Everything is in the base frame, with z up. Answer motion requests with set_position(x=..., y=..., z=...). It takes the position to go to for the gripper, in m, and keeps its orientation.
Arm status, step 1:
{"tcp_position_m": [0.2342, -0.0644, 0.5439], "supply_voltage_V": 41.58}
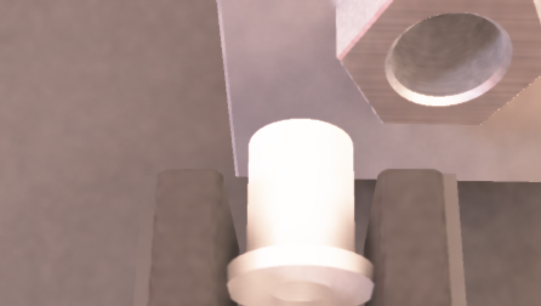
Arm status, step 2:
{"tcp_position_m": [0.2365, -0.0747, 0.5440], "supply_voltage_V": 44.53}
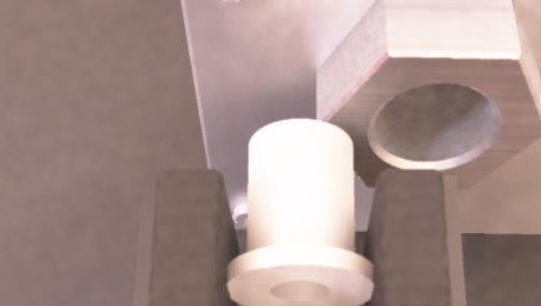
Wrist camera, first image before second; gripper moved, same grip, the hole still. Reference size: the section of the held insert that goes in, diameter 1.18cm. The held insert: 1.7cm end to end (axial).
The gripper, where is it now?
[0.2365, -0.0747, 0.5440]
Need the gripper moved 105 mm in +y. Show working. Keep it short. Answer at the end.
Now at [0.2365, -0.0747, 0.5440]
Move by [0.0000, 0.1050, 0.0000]
x: 0.2365 + 0.0000 = 0.2365
y: -0.0747 + 0.1050 = 0.0303
z: 0.5440 + 0.0000 = 0.5440
Final answer: set_position(x=0.2365, y=0.0303, z=0.5440)
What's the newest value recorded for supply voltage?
44.53 V
